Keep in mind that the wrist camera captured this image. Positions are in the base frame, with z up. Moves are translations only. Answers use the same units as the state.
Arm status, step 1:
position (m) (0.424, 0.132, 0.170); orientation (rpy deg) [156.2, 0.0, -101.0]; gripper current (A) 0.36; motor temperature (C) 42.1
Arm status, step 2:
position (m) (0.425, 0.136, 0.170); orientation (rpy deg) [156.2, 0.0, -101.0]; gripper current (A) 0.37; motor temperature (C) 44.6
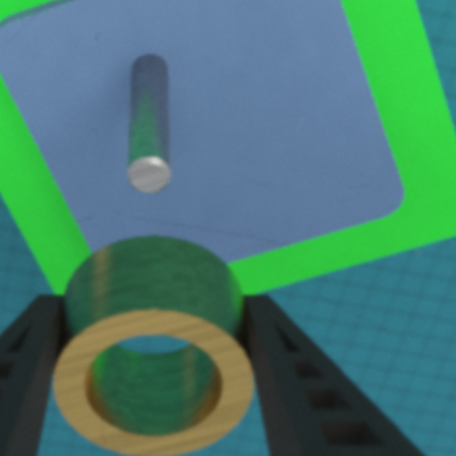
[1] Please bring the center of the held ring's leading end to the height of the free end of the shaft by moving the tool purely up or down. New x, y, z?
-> (0.425, 0.136, 0.140)

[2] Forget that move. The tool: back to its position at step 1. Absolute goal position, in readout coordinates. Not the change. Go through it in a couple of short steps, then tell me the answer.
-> Now at (0.425, 0.136, 0.170)
Move by (-0.001, -0.004, 0.000)
x: 0.425 - 0.001 = 0.424
y: 0.136 - 0.004 = 0.132
z: 0.170 + 0.000 = 0.170
=> (0.424, 0.132, 0.170)
